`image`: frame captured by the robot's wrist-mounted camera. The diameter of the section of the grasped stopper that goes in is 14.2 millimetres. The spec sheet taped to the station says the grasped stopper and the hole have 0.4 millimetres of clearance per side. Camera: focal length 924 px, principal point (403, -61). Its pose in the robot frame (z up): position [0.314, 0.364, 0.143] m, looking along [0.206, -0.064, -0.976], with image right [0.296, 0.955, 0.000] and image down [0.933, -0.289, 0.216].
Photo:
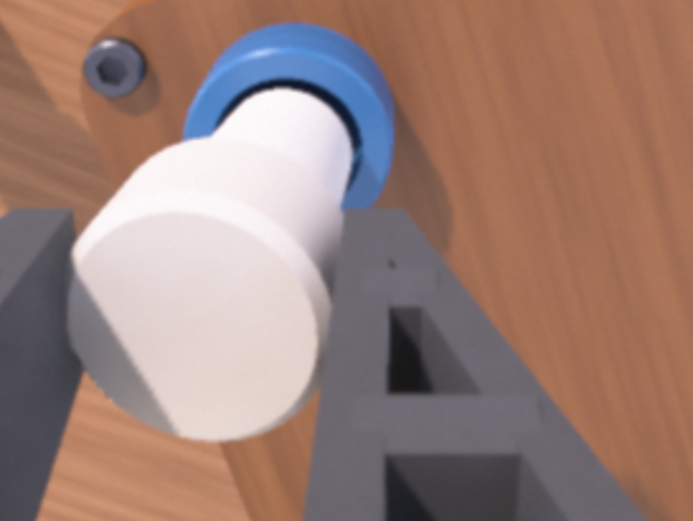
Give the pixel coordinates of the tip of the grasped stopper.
(287, 151)
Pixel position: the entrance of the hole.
(287, 148)
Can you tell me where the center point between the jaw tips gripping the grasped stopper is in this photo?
(214, 278)
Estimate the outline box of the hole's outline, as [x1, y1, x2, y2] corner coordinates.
[212, 77, 362, 217]
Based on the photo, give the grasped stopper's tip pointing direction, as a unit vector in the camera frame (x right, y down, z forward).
[0.12, -0.22, 0.97]
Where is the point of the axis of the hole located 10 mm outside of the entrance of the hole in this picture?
(273, 198)
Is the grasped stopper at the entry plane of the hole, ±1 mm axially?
Yes
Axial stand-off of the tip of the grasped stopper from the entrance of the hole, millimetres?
0.9 mm
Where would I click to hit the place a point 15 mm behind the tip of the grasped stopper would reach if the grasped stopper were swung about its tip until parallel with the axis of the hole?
(264, 232)
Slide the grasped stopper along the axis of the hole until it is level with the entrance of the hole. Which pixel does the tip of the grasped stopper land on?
(288, 147)
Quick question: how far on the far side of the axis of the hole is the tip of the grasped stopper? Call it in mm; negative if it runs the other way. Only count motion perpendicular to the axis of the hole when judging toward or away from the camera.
-0.2
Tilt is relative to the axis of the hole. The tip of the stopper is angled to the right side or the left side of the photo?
It is angled to the right side.
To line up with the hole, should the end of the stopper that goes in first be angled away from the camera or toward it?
away
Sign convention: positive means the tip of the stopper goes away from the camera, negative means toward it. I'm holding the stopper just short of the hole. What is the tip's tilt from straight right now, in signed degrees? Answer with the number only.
-2
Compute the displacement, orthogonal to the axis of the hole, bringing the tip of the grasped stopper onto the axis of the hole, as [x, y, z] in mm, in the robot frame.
[0.1, -0.1, 0.0]
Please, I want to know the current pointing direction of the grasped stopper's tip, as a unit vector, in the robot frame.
[0.03, 0.12, -0.99]
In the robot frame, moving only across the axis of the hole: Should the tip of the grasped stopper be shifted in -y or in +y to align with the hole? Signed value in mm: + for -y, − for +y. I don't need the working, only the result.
0.1
